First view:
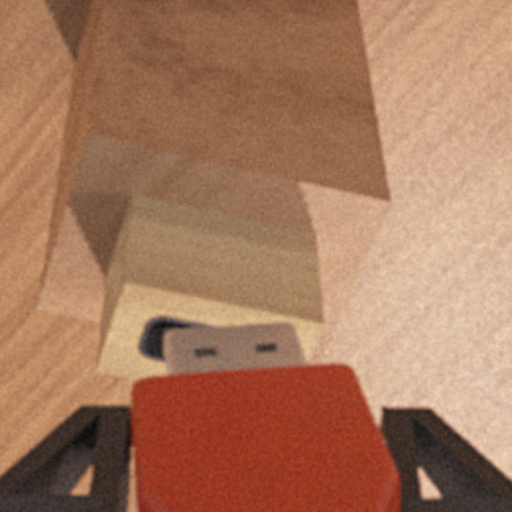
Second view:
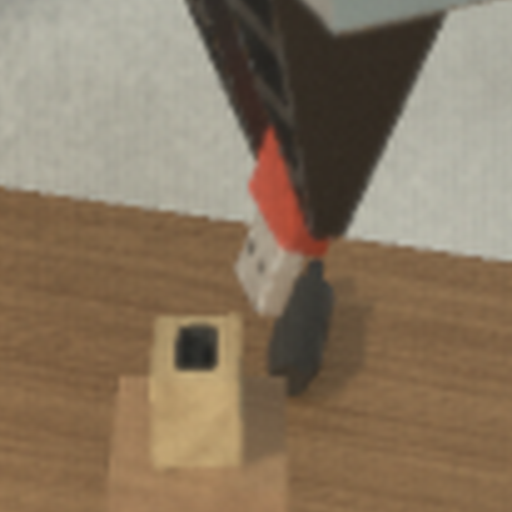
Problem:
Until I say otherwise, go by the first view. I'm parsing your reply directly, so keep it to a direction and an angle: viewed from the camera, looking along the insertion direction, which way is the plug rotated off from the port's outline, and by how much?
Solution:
counterclockwise 17°
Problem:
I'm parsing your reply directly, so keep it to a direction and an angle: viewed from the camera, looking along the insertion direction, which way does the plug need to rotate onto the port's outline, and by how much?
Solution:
clockwise 17°
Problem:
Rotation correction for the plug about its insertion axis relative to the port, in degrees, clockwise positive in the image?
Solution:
+17
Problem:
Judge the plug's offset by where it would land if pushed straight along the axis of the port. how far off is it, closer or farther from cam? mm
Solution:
closer, 8.2 mm
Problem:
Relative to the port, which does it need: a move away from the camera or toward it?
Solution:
away
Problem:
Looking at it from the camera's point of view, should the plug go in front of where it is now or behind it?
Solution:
behind
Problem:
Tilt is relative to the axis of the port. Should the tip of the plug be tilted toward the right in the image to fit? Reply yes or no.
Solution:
yes
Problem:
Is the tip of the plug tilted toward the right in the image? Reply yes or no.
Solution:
no
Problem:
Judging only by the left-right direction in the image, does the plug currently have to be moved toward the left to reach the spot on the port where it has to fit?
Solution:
Yes
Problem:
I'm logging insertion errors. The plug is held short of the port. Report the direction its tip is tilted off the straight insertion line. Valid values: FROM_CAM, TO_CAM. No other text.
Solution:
FROM_CAM
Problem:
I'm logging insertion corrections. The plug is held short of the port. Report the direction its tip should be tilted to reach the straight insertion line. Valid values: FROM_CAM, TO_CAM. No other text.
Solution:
TO_CAM
